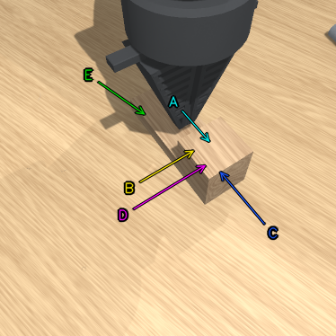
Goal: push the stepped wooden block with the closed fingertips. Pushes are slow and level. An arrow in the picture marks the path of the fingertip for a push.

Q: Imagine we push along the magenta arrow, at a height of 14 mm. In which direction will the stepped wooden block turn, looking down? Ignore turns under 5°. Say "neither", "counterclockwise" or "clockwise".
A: counterclockwise
